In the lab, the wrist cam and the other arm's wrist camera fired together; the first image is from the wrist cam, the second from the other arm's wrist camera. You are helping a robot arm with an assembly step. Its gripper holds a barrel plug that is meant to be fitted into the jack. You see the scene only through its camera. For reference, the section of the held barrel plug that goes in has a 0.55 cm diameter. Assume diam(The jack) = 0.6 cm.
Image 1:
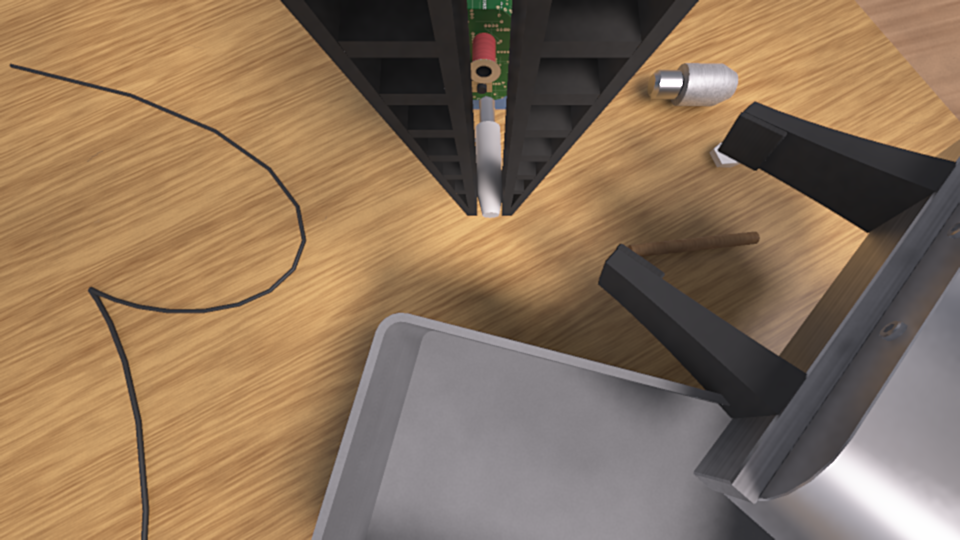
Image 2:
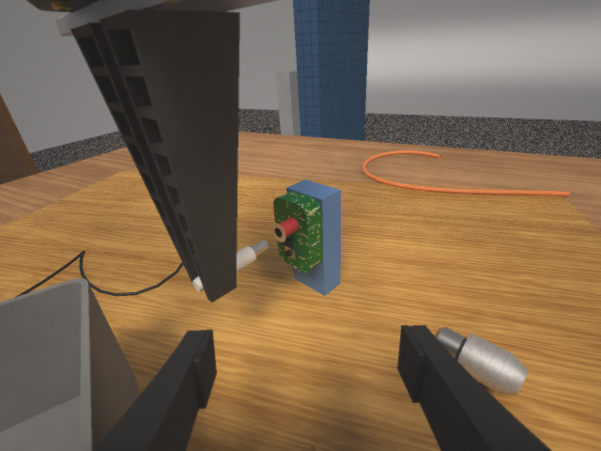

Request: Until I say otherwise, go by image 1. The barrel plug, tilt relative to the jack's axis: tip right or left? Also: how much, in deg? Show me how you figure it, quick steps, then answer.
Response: Tip at (486, 100)
30 mm back along its center line: (489, 179)
If it were straight, that would be at (486, 178)
The difference has a component of 2.9 px right
At about 2.93 px/mm, that's 2.9 / 2.93 = 1.0 mm
Its back end leans asin(1.0 / 30) = 2° that way, so its tip points left
Answer: left, 2°
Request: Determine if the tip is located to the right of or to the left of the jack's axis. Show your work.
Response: Tip at (486, 100), jack at (483, 71)
Gap along the axis ≈ 9.9 mm
Pushed straight in, it lands at (486, 75)
Its miss has a component of 2.9 px right
Scale that way ≈ 2.78 px/mm
Offset = 2.9 / 2.78 = 1.0 mm
Answer: right
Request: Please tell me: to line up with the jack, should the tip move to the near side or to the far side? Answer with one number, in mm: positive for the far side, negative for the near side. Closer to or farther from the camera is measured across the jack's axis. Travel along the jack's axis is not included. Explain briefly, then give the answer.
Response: Image 1: tip at (486, 100), jack at (483, 71)
Image 2: tip at (266, 243), jack at (278, 232)
Let g be the gap along the axis, d the offset away from image 1's camera, and s the offset to the right in image 1
s ≈ 1.0 mm
In image 1 it looks 8.9 mm out along the axis: 0.77 g + 0.64 d = 8.9
In image 2 it looks 2.2 mm across the axis (down is positive): 0.79 d + 0.61 s = 2.2
Solving: g = 9.9 mm, d = 2.0 mm
Answer: -2.0
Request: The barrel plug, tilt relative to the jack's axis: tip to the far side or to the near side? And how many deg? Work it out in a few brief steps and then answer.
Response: If it were straight, the barrel plug would be seen about 54° from end-on
It's seen about 55° from end-on
Its back end leans 55 - 54 = 1° to the far side, so its tip points to the near side
Answer: near side, 1°
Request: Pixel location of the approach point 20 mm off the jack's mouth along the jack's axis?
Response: (483, 122)
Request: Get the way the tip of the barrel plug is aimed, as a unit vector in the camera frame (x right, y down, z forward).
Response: [-0.03, -0.98, 0.18]
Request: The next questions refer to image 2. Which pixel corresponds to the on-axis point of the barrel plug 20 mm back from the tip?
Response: (236, 261)
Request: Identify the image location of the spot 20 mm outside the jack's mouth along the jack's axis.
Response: (249, 248)
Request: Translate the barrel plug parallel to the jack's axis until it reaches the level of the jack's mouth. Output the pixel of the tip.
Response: (280, 236)
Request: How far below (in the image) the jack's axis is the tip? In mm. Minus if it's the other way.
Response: 2.2
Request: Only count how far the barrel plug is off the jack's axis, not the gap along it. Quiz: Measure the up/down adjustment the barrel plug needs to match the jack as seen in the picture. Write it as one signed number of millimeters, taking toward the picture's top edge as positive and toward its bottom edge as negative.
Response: +2.2 mm
